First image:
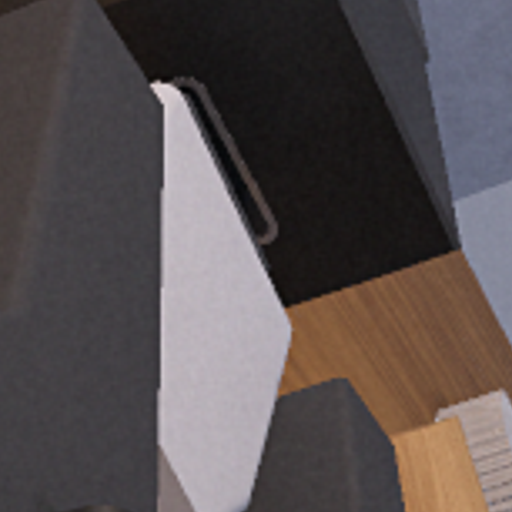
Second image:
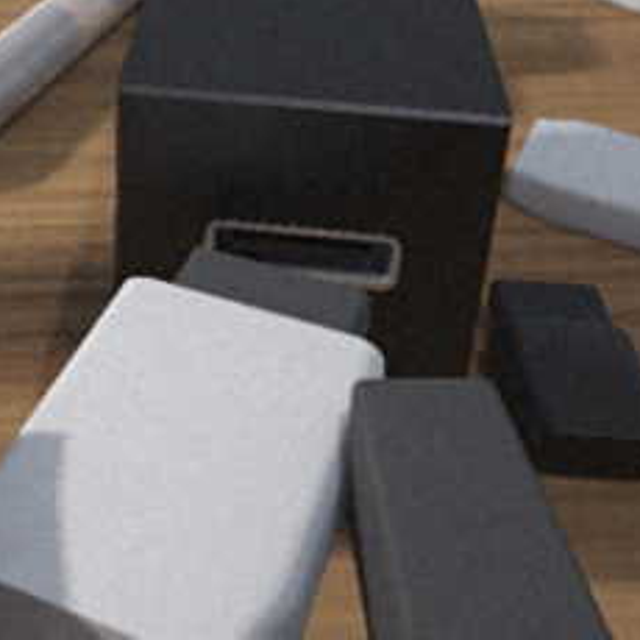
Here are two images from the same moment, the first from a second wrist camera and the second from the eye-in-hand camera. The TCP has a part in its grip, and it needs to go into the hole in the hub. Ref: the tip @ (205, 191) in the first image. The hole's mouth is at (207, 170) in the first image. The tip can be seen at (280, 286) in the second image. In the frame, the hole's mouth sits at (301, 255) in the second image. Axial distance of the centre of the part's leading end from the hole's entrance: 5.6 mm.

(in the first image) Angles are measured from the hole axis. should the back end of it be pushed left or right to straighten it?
right
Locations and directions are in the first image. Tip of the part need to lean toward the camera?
Yes
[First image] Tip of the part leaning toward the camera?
No
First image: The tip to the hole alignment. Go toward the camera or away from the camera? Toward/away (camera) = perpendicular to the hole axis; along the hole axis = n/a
Away
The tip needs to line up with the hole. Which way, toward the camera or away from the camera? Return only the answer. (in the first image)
Away
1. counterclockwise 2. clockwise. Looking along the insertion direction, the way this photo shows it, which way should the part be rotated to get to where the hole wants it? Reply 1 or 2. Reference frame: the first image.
2
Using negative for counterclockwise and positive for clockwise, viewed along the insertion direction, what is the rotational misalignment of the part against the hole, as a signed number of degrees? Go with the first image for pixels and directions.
-2°
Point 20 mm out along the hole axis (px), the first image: (196, 337)
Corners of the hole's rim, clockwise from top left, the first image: (137, 101), (191, 81), (273, 234), (221, 251)
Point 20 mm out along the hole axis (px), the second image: (299, 423)
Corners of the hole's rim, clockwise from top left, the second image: (213, 225), (394, 243), (389, 284), (211, 267)
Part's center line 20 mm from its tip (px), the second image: (192, 456)
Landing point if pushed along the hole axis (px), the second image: (281, 245)
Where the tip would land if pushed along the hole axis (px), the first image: (208, 149)
